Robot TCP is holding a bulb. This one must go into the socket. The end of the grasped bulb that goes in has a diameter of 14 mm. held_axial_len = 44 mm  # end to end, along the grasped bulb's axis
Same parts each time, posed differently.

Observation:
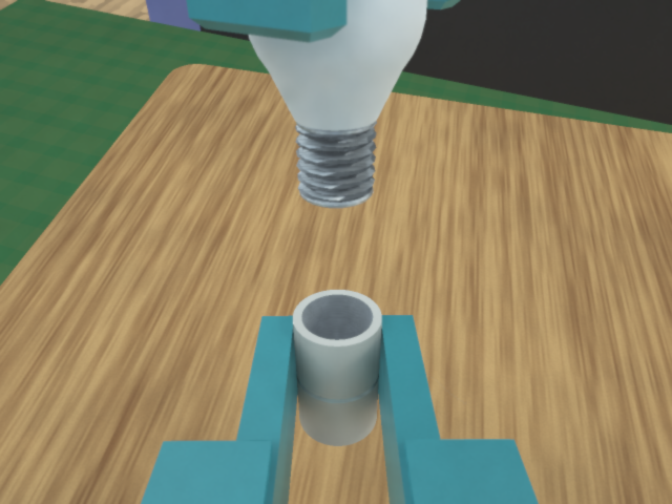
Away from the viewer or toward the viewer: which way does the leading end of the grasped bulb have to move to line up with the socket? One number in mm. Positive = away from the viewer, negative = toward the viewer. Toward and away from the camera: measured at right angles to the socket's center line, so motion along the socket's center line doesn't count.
0
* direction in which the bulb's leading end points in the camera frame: [0.01, 0.84, 0.54]

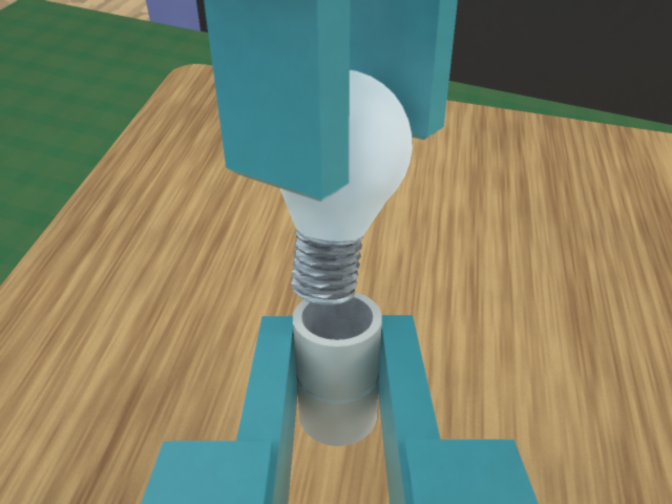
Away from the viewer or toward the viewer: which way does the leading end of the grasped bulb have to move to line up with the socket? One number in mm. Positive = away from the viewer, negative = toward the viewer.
-3
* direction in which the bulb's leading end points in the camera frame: [-0.10, 0.92, 0.38]

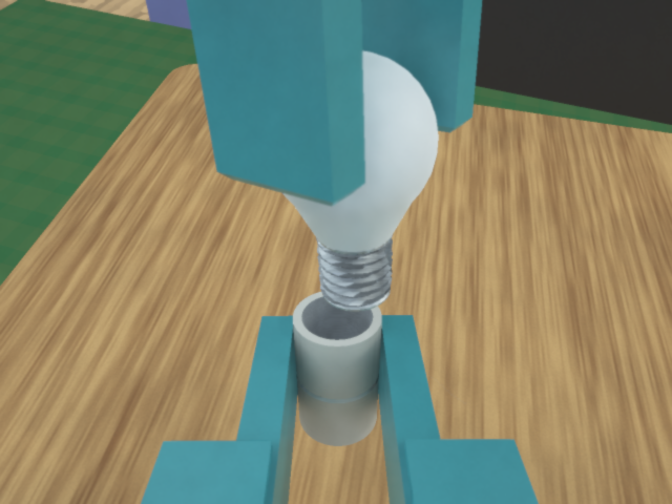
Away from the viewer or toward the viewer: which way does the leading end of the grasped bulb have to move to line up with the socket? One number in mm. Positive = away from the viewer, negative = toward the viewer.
4
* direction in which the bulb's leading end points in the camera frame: [0.05, 0.81, 0.59]

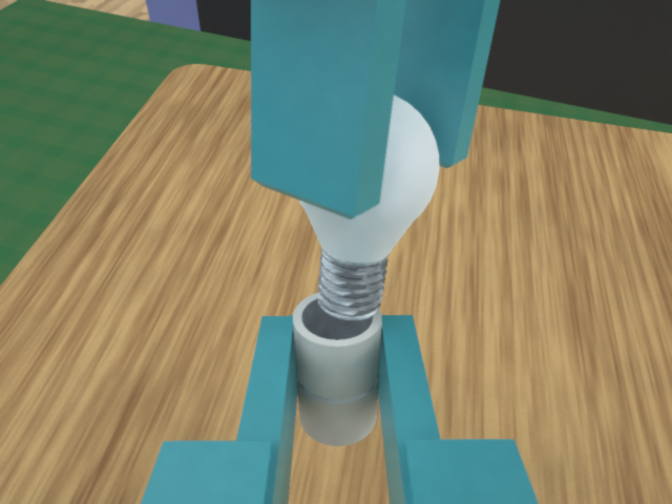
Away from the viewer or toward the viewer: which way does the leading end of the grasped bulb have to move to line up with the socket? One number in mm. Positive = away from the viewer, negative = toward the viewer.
-2
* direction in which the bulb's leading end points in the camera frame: [-0.08, 0.87, 0.48]

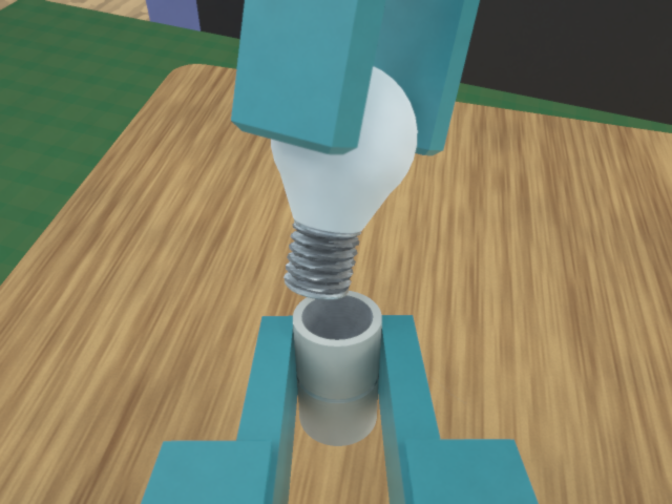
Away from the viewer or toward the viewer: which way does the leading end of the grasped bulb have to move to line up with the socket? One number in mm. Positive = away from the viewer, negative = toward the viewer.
-1
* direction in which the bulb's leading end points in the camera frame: [-0.18, 0.94, 0.30]

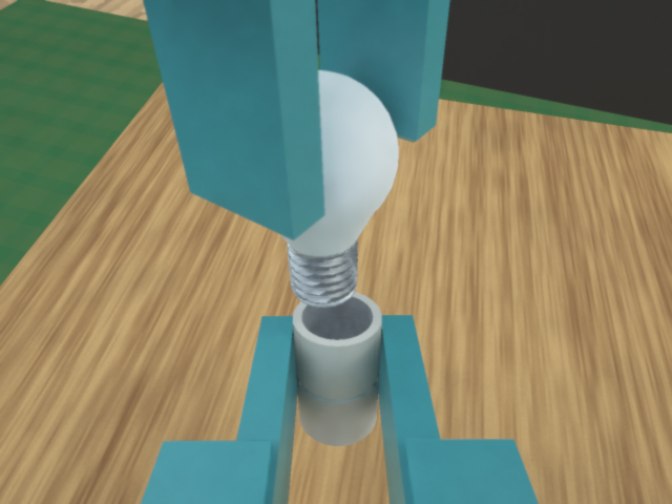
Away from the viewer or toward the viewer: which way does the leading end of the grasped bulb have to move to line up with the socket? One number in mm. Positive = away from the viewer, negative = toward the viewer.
-2
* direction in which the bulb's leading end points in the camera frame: [0.03, 0.76, 0.65]

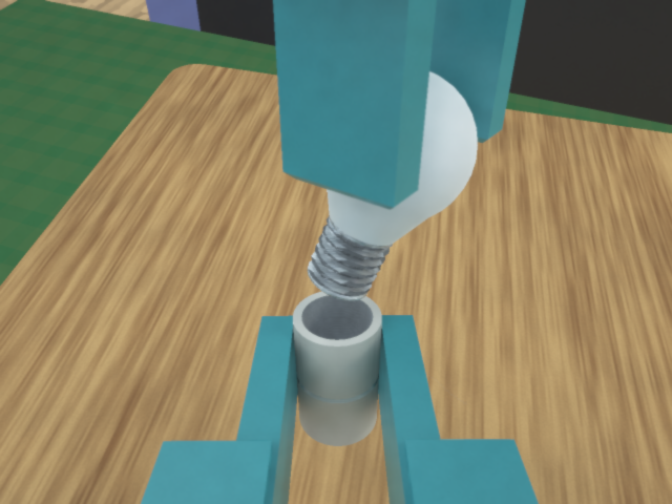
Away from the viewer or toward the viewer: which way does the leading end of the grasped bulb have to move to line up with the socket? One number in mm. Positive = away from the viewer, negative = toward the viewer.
-2
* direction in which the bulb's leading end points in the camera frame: [-0.35, 0.80, 0.48]

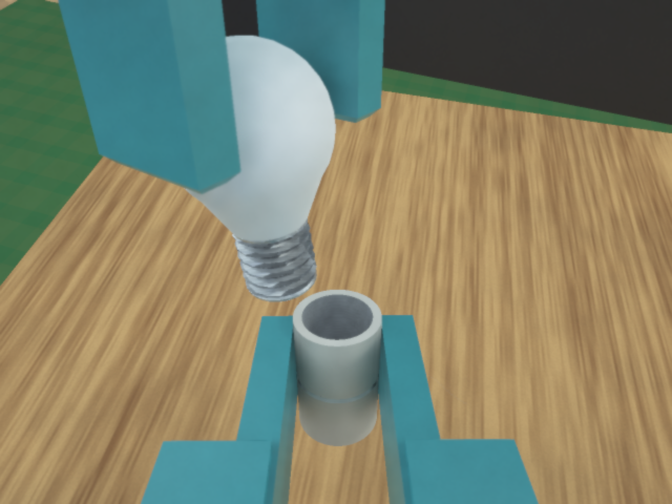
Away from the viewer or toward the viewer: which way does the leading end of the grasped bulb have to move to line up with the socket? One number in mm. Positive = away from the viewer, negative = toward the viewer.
4
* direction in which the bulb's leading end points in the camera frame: [0.12, 0.81, 0.58]
